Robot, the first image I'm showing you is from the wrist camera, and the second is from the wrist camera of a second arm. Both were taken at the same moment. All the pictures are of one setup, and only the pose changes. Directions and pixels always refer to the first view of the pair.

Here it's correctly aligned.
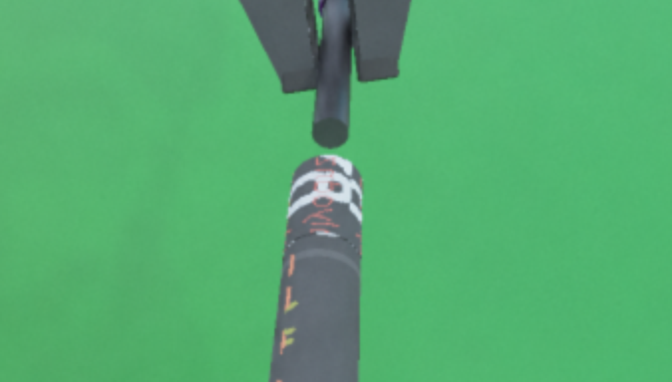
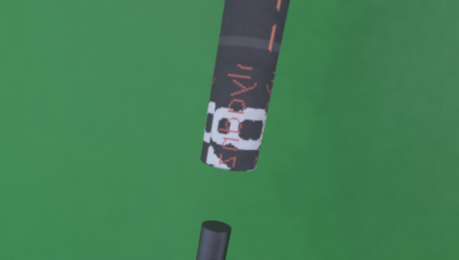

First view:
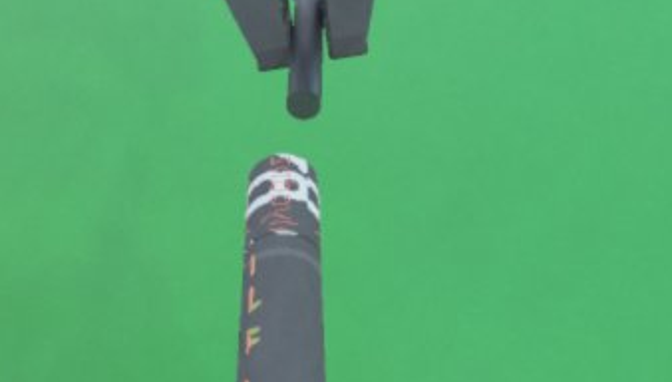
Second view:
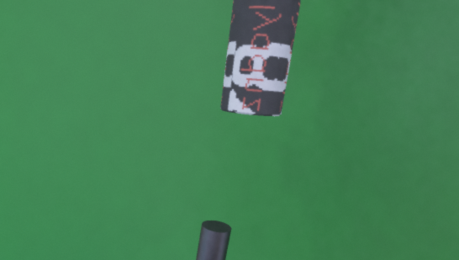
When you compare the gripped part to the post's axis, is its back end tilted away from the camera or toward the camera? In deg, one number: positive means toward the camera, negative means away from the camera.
0
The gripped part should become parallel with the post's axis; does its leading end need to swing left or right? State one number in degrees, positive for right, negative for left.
+2
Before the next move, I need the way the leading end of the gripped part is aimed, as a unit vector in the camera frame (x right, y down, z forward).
[0.04, -0.66, 0.75]
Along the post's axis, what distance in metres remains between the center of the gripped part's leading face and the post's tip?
0.0242 m

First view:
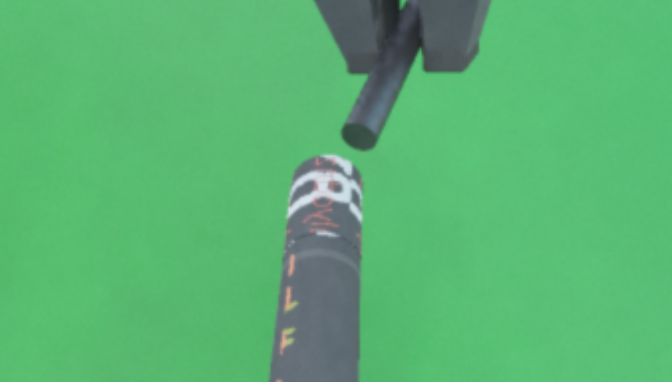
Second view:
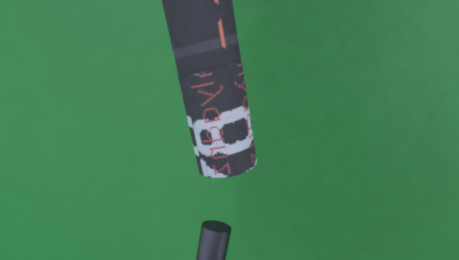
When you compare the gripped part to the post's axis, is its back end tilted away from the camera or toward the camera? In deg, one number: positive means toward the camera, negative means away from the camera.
+16
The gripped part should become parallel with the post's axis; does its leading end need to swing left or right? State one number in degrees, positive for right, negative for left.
+14
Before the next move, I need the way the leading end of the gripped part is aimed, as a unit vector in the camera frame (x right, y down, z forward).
[0.11, -0.66, 0.75]
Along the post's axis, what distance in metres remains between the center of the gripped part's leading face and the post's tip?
0.0137 m

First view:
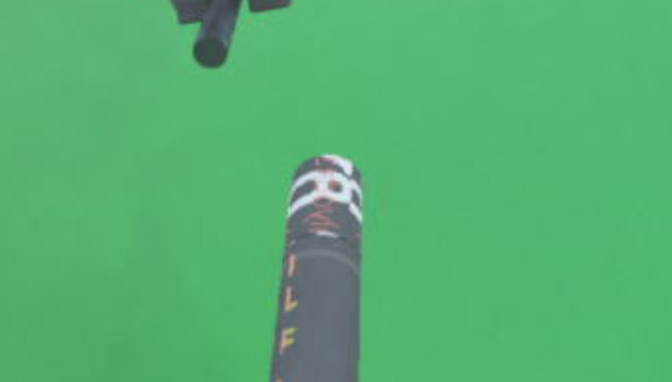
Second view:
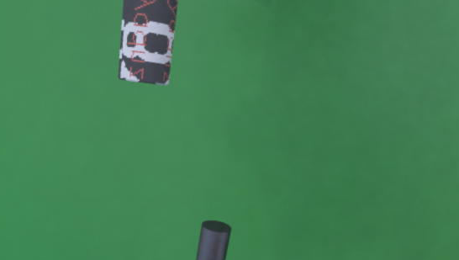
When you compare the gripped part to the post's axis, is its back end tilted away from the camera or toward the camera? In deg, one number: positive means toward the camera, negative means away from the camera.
0
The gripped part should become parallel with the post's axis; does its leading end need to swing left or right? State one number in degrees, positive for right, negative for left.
0
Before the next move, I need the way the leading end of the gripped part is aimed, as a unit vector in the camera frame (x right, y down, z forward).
[0.11, -0.66, 0.75]
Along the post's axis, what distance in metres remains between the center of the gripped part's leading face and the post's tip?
0.0268 m
